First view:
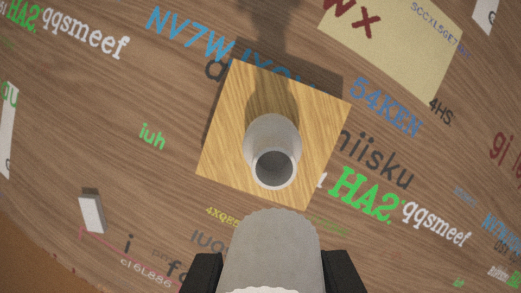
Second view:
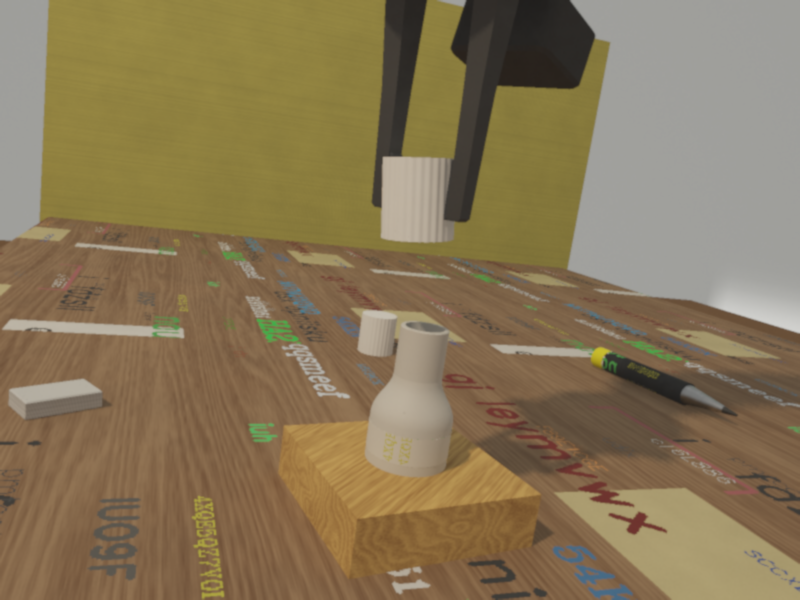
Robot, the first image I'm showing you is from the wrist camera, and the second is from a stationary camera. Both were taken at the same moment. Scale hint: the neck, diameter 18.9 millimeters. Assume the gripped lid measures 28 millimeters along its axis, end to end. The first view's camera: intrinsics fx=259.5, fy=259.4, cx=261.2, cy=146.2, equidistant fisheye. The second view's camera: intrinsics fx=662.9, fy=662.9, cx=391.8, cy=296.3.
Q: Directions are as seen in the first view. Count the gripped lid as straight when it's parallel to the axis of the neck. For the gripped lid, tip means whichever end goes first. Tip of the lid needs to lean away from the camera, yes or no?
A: Yes
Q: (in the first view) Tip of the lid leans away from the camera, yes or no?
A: No
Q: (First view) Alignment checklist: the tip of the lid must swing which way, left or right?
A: left
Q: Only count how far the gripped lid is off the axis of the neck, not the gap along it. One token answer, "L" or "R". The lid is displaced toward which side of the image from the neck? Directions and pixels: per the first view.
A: L
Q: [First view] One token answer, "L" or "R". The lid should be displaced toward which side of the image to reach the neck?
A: R
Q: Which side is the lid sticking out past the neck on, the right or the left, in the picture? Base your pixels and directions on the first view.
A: left
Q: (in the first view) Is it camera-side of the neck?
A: No.
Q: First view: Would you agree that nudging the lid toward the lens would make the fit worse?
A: No
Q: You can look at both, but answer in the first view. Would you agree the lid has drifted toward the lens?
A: No
